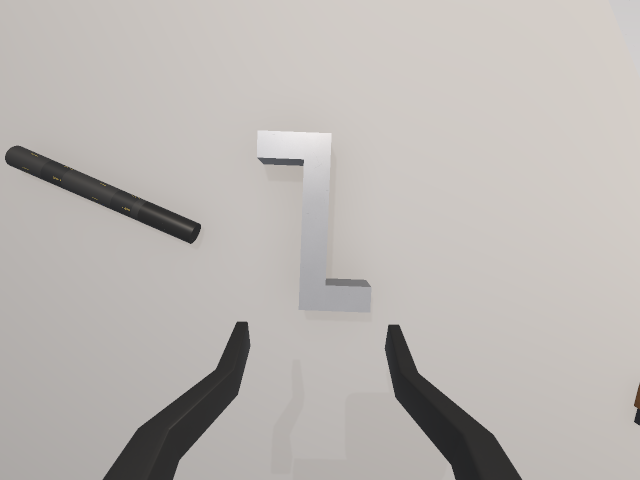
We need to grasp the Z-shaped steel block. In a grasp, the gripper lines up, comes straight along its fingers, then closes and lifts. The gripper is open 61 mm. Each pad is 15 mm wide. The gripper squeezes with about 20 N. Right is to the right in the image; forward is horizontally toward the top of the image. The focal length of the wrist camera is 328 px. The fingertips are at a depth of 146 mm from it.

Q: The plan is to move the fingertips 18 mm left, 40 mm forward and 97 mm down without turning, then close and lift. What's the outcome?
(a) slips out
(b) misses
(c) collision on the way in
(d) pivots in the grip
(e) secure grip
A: e

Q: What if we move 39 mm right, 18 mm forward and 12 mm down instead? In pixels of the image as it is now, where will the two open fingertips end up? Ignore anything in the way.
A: (336, 289) and (464, 291)

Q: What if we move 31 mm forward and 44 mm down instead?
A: (265, 254) and (371, 256)

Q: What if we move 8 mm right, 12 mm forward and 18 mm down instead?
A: (272, 298) and (395, 301)

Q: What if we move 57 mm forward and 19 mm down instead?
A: (256, 207) and (379, 210)

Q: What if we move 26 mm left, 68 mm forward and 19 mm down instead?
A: (202, 184) and (326, 187)

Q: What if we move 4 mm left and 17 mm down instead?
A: (248, 322) and (371, 324)

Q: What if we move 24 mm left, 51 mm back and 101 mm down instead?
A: (247, 353) and (327, 355)

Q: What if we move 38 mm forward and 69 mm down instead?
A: (271, 239) and (365, 240)
